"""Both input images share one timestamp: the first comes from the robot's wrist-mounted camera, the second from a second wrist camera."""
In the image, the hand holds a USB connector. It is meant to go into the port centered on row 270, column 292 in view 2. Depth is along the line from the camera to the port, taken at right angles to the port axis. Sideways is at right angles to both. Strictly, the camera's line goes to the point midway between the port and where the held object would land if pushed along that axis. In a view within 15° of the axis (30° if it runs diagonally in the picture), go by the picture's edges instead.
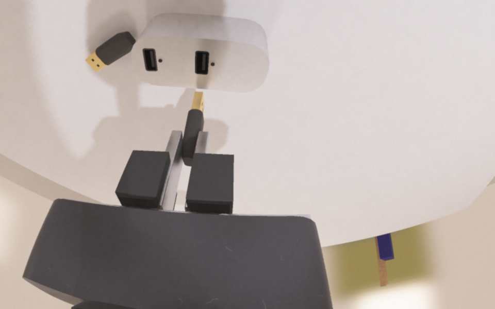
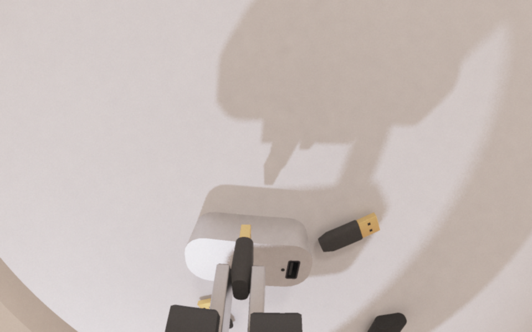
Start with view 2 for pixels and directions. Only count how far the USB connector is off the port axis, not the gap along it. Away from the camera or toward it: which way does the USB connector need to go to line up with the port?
away
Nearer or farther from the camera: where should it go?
farther
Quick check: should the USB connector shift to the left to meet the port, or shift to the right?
It should shift to the right.
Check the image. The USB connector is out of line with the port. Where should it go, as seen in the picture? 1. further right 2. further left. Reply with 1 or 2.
1
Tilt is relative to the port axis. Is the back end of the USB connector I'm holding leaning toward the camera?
Yes.
